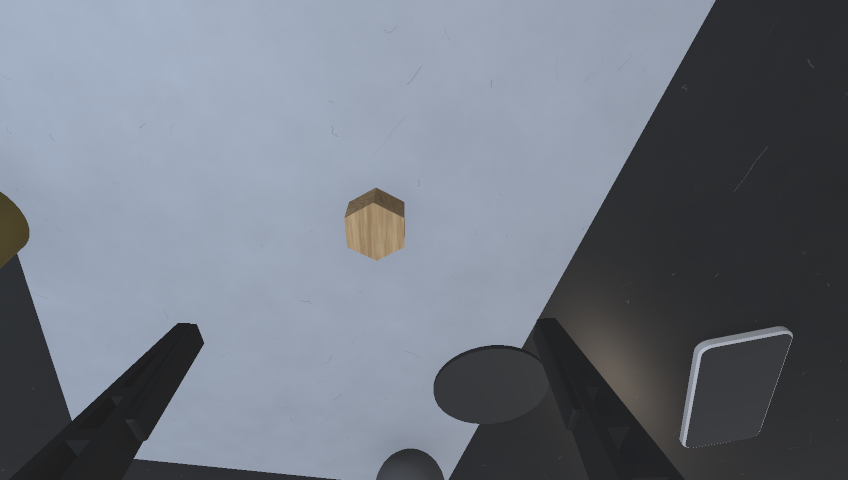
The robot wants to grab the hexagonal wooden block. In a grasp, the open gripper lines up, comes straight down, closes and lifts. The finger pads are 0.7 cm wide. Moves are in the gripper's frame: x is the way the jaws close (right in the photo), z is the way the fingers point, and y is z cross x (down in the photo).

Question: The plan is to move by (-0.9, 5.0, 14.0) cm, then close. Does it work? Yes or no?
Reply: Yes

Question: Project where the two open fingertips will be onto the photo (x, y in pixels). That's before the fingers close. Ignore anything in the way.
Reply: (311, 227) and (445, 226)

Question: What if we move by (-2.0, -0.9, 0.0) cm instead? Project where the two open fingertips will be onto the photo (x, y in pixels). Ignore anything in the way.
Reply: (103, 305) and (459, 301)

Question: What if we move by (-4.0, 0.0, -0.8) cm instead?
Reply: (2, 362) and (373, 356)

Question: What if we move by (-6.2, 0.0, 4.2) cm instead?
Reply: (68, 243) and (320, 242)

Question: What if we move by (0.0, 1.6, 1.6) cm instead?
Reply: (241, 333) and (511, 329)

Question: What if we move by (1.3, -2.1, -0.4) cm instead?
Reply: (228, 270) and (614, 267)

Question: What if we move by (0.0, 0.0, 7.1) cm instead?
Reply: (280, 204) and (486, 203)

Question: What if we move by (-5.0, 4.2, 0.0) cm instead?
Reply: (70, 437) and (349, 430)

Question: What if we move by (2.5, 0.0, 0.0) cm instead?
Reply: (304, 331) and (631, 326)
